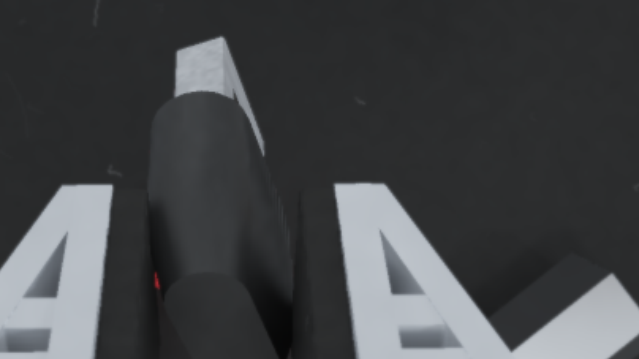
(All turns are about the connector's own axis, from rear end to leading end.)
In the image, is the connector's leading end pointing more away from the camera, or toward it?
Away
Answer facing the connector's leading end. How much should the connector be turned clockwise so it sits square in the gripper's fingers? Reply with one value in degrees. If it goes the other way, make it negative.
-18
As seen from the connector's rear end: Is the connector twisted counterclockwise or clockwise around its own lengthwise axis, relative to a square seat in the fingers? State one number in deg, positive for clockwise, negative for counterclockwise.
-18
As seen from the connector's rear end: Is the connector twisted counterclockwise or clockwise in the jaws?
Counterclockwise
